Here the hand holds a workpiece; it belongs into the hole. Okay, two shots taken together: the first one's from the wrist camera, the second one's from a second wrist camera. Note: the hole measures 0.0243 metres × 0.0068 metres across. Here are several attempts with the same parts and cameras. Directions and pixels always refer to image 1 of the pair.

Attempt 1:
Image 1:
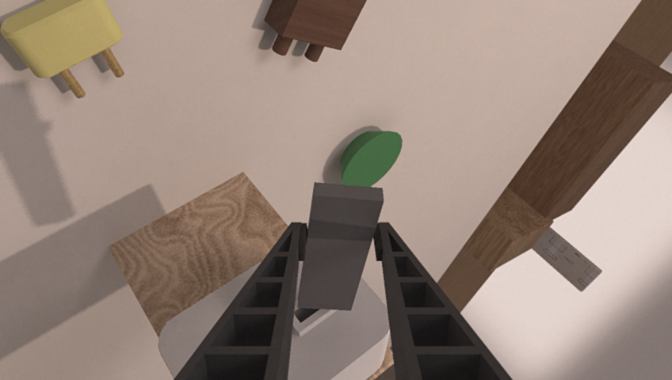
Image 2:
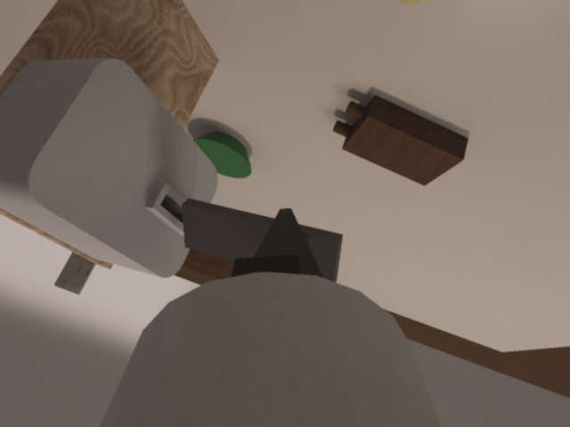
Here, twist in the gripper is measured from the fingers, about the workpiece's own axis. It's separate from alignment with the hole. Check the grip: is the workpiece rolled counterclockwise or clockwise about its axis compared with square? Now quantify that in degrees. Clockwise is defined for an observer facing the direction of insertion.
counterclockwise, 0.4 degrees
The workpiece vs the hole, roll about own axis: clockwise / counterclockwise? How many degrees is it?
clockwise, 37.2 degrees
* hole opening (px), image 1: (317, 302)
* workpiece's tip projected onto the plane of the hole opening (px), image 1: (324, 310)

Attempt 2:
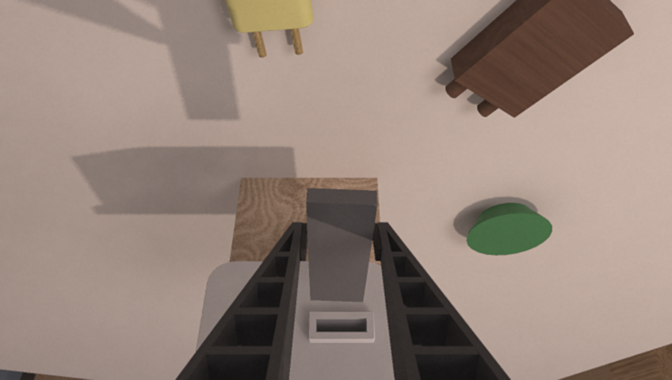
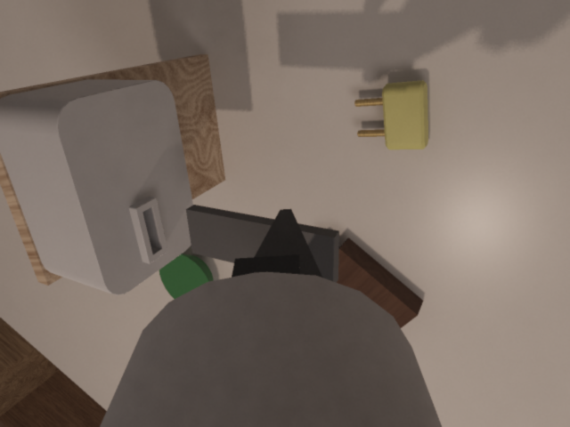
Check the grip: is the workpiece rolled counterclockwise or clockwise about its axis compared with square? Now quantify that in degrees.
clockwise, 1.7 degrees
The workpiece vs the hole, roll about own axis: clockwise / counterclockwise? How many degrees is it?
clockwise, 1.7 degrees
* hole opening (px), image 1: (341, 325)
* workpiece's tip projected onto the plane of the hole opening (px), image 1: (336, 313)

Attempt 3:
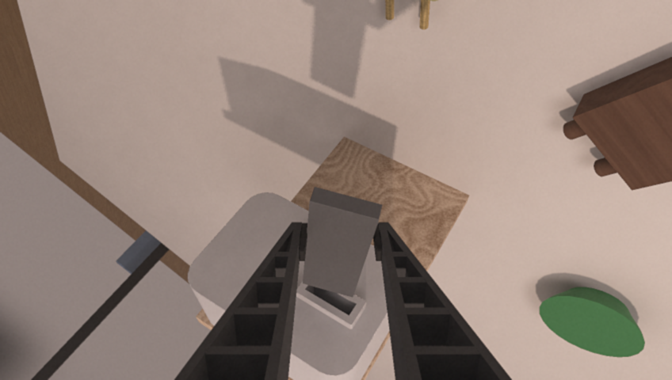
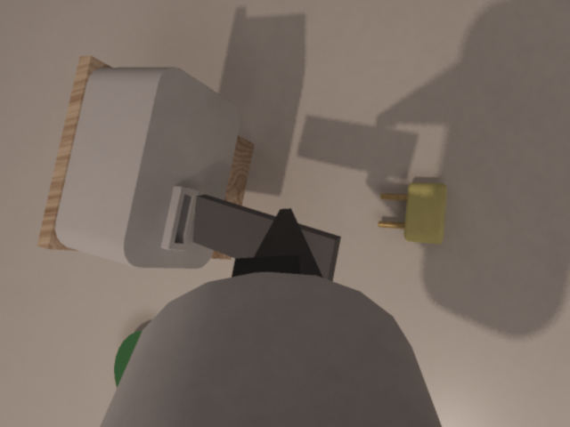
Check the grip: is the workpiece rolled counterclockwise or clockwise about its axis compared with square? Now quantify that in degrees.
clockwise, 14.4 degrees
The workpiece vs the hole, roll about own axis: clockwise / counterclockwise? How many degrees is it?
counterclockwise, 17.9 degrees
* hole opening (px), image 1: (330, 296)
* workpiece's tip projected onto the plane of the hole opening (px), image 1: (329, 290)

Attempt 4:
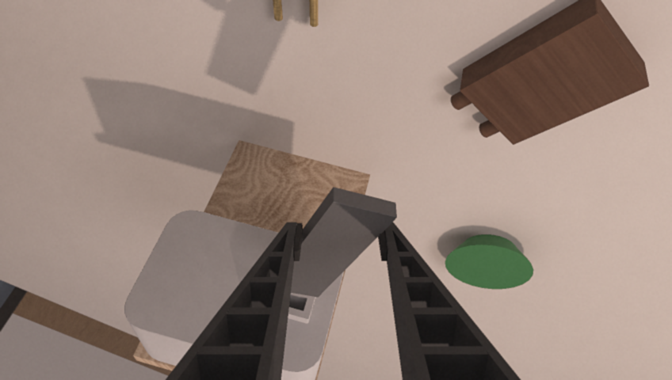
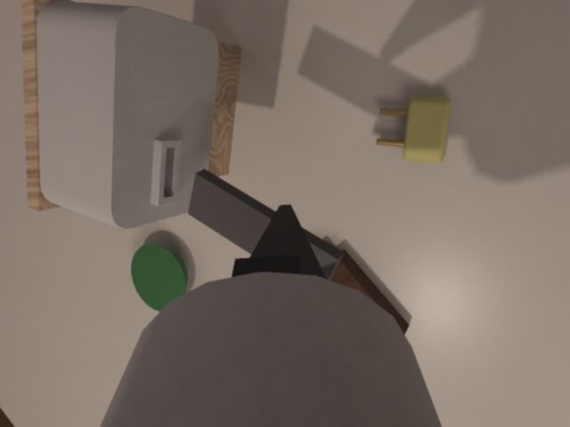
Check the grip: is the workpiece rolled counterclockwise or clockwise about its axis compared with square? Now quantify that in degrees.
0.0 degrees
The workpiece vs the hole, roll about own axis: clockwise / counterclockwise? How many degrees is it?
counterclockwise, 13.8 degrees
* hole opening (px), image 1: (280, 297)
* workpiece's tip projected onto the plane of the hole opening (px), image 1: (292, 301)

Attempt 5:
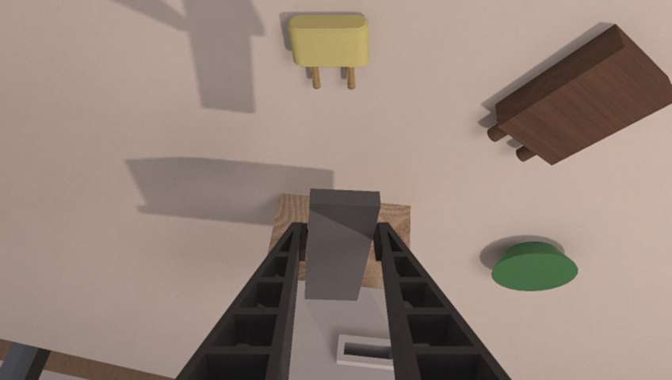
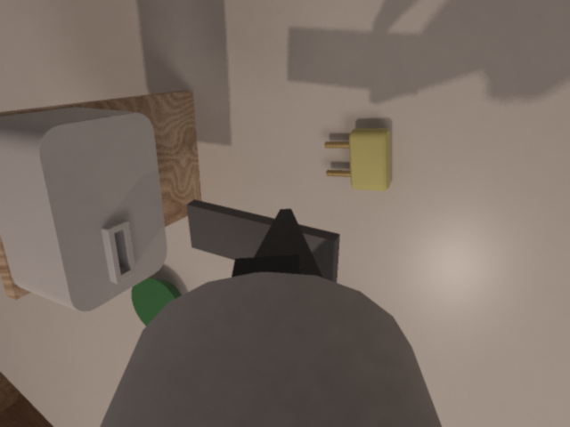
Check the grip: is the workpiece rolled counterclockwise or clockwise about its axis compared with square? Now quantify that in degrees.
counterclockwise, 0.1 degrees
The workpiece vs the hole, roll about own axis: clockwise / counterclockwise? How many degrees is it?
counterclockwise, 5.9 degrees
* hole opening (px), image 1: (368, 350)
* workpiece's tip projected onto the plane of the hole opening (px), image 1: (330, 326)
